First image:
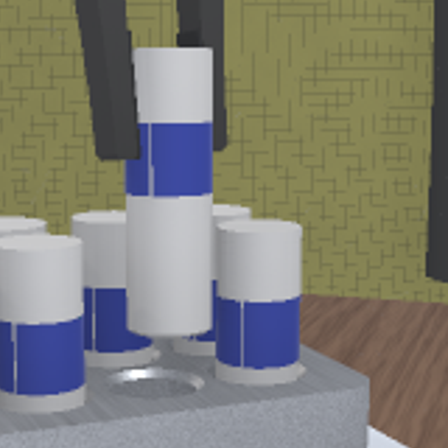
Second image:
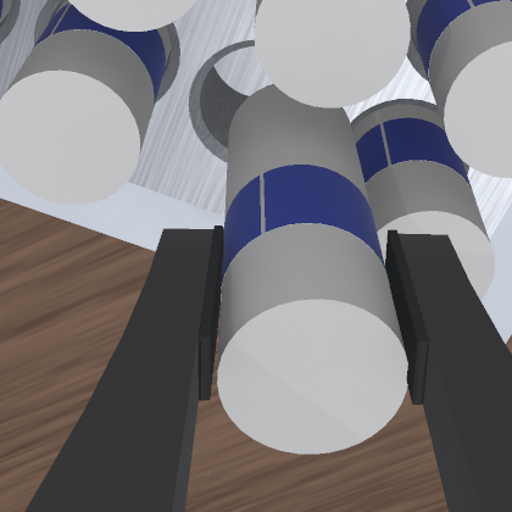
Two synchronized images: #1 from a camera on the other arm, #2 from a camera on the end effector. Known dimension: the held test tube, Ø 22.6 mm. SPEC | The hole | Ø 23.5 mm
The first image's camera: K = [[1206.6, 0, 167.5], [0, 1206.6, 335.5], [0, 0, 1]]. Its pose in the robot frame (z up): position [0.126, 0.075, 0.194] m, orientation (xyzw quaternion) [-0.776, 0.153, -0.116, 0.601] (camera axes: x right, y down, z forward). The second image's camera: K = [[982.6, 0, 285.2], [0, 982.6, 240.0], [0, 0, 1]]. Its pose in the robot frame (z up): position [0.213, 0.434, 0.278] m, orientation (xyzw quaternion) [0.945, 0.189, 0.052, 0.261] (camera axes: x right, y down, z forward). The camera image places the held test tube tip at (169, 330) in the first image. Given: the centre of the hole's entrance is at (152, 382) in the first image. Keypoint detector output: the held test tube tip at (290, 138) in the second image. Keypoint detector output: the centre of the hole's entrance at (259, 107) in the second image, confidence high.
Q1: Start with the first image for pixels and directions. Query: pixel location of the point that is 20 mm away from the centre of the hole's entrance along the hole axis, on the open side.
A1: (152, 309)

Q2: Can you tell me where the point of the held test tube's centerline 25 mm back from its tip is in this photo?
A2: (168, 236)

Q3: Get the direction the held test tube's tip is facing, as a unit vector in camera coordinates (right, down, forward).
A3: [0.01, 0.98, 0.20]

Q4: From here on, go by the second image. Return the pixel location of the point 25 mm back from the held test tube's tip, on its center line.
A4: (296, 199)

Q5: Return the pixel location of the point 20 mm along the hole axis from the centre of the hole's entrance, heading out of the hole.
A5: (256, 152)

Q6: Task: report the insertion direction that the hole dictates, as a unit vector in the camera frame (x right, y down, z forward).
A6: [0.00, -0.51, 0.86]

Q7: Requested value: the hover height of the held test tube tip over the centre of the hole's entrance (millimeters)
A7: 13.5

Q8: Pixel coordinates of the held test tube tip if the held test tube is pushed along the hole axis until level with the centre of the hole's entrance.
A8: (290, 109)

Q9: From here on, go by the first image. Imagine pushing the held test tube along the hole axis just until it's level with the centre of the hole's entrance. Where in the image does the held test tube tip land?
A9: (169, 378)

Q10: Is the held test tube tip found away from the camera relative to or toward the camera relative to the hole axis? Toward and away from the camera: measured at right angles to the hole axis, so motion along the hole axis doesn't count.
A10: Away

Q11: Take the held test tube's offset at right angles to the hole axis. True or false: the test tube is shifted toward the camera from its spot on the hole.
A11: False

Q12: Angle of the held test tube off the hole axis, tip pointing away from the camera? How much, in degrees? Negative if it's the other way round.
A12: -3

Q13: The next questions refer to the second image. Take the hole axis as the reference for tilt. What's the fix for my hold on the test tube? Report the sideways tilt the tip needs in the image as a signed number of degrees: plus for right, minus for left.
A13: 2°

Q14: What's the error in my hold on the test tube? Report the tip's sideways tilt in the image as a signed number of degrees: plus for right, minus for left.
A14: -2°
